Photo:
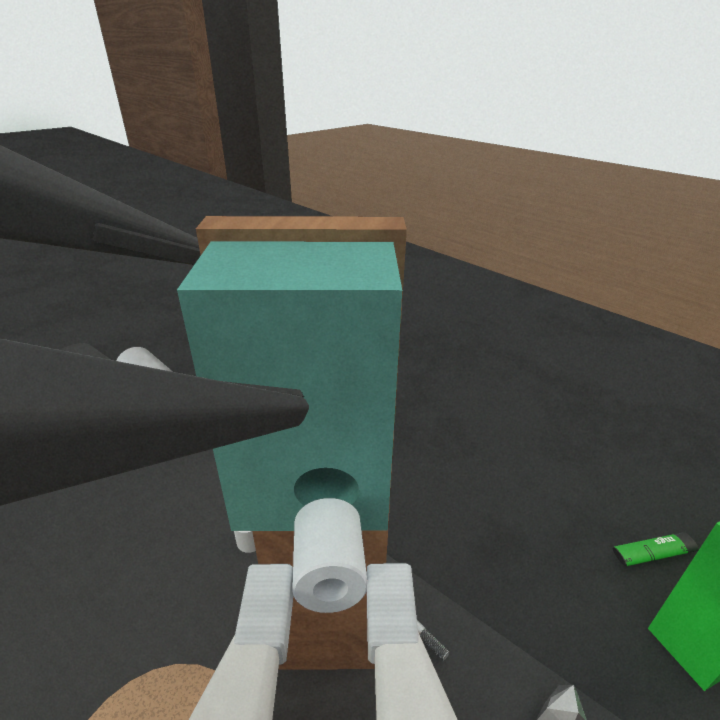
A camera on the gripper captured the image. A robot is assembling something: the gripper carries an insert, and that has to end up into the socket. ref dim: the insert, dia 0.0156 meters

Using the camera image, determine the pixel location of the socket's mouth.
(326, 490)

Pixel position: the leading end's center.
(327, 522)

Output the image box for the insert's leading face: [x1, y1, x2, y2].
[294, 498, 359, 545]

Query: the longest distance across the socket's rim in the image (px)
65 px

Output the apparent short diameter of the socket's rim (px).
44 px

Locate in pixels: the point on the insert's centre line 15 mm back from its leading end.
(329, 577)

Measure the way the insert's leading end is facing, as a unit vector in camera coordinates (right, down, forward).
[-0.09, -0.47, 0.88]

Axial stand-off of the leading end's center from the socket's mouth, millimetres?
5.2 mm

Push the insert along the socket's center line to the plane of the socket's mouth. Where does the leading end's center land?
(328, 504)

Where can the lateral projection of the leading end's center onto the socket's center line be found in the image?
(325, 508)

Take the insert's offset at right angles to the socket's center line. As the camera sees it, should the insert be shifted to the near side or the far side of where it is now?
the near side

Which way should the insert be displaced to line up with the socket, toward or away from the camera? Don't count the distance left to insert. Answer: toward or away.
toward

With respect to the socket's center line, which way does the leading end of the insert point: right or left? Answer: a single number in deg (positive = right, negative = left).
-4.4

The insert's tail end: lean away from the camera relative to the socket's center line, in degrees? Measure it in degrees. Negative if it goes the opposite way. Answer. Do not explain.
-5.7

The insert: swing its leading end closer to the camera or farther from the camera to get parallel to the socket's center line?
closer
